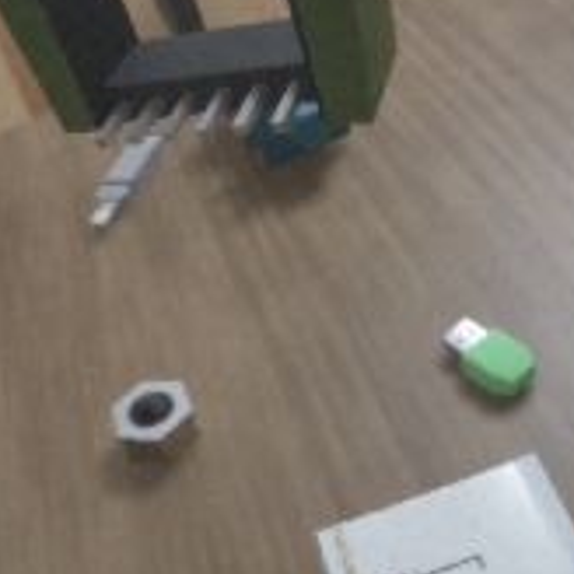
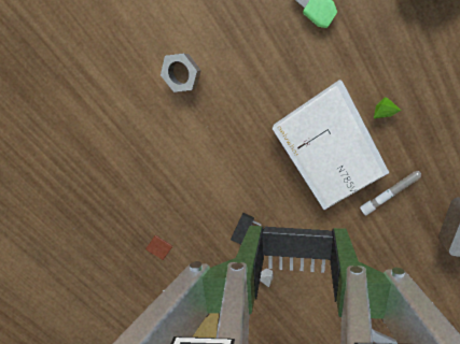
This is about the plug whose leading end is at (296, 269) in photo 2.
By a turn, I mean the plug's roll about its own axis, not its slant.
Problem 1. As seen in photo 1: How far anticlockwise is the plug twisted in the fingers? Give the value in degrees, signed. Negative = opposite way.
4
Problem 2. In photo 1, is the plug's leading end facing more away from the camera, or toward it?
Toward
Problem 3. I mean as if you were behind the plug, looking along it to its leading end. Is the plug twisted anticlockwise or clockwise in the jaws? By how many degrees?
Clockwise, 4 degrees
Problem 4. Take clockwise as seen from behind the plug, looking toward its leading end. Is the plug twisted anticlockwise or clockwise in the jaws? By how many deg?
Clockwise, 4 degrees
